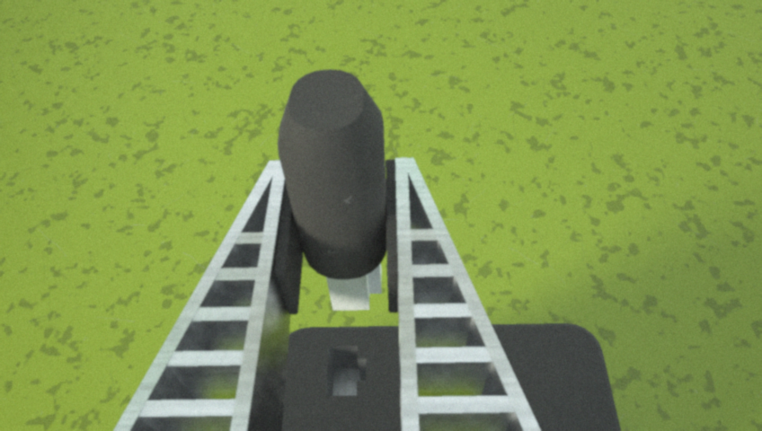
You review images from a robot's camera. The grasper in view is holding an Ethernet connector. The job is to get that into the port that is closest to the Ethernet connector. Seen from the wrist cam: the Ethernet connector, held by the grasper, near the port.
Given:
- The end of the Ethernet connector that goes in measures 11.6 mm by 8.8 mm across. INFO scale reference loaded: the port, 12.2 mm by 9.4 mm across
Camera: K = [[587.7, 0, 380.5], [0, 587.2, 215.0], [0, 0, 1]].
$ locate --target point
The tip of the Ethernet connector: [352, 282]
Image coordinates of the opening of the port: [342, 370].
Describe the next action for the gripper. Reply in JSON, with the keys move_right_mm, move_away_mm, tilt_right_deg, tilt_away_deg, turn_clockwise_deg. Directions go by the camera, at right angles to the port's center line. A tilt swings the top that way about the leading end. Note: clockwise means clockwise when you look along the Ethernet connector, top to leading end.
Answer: {"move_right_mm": -5.4, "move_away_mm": -1.2, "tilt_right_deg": 0, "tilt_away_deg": 0, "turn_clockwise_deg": 0}
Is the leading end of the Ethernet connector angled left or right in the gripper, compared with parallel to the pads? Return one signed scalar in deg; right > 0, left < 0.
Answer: 0
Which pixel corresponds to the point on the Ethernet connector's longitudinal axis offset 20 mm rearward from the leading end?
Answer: [343, 221]
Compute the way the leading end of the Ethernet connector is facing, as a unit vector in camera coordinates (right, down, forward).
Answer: [0.03, 0.58, 0.81]
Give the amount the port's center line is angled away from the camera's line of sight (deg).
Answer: 21
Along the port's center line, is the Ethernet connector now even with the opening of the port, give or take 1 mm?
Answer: no
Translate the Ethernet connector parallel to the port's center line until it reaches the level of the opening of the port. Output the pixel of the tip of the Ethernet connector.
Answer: [363, 361]
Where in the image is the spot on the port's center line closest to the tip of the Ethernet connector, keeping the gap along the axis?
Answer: [324, 293]
